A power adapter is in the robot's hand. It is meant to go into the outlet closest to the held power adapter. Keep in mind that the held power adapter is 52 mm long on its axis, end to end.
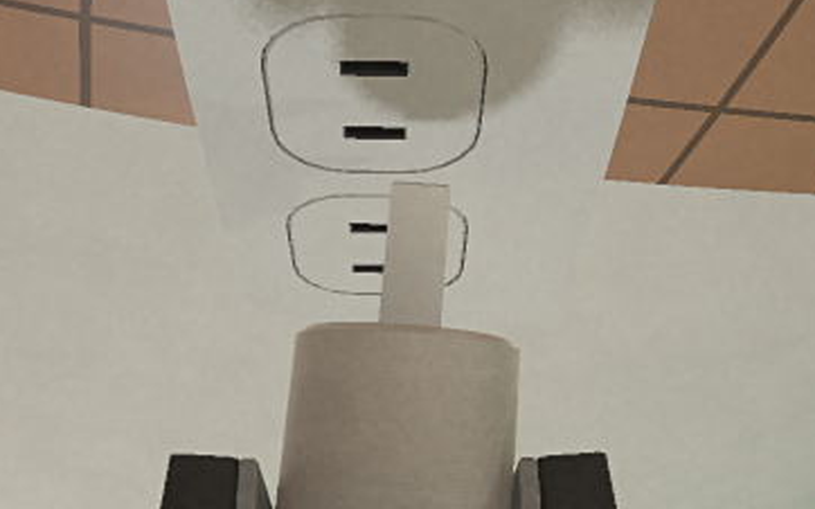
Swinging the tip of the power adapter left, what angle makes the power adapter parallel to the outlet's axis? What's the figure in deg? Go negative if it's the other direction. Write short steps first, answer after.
Tip at [420, 200]
30 mm back along its center line: [398, 464]
If it were straight, that would be at [420, 454]
The difference has a component of 21.6 px left
At about 9.97 px/mm, that's 21.6 / 9.97 = 2.2 mm
Its back end leans asin(2.2 / 30) = 4° that way, so its tip points right
So: +4

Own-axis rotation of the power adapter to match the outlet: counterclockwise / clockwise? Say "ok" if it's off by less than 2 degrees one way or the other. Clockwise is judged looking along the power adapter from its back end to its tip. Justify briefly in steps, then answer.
Across its tip, its midline runs from [392, 197] to [448, 201]
Matched to the outlet, that would run from [392, 197] to [448, 201]
So it's rolled about 0°
So: ok

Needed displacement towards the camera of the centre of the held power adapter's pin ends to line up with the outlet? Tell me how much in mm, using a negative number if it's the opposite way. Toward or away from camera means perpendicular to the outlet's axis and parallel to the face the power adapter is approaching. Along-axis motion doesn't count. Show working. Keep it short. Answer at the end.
Tip at [420, 200], outlet at [374, 102]
Gap along the axis ≈ 10.3 mm
Pushed straight in, it lands at [420, 125]
Its miss has a component of 22.9 px away from the camera
Scale that way ≈ 4.9 px/mm
Offset = 22.9 / 4.9 = 4.7 mm
So: +4.7

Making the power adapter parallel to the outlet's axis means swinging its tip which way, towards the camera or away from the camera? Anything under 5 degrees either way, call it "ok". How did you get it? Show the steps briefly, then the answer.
If it were straight, the power adapter would be seen about 60° from end-on
It's seen about 74° from end-on
Its back end leans 74 - 60 = 14° away from the camera, so its tip points towards the camera
So: away

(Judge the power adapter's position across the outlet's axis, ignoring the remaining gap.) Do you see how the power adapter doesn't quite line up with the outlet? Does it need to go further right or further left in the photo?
It needs to go further left.

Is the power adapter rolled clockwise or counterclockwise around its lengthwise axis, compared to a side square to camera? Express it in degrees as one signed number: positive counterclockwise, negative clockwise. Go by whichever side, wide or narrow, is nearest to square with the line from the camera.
0
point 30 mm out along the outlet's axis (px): [367, 343]
